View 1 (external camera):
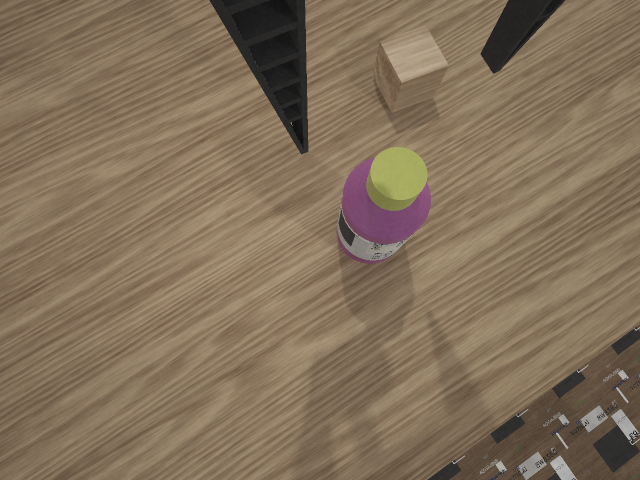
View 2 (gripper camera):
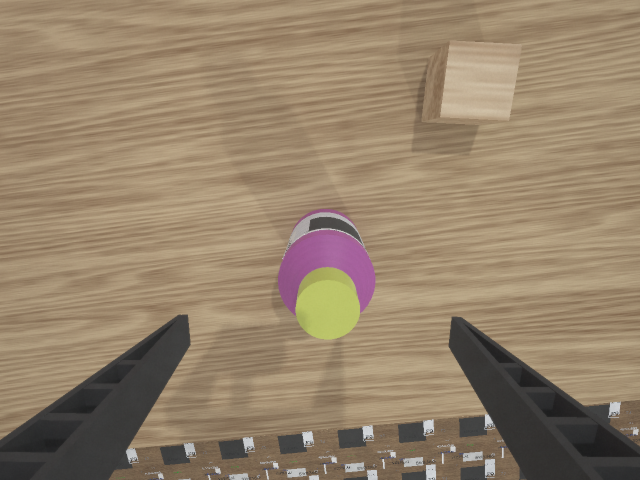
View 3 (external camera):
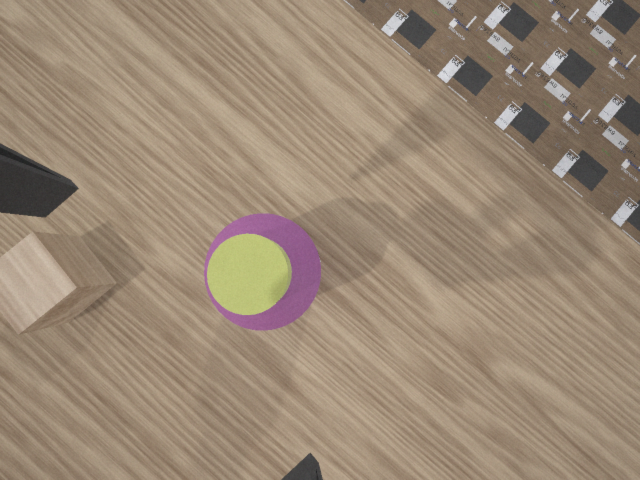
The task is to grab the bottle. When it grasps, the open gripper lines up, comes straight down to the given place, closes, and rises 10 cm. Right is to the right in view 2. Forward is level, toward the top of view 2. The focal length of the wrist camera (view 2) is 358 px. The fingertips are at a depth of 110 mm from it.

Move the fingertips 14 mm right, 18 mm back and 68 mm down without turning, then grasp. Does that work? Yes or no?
Yes
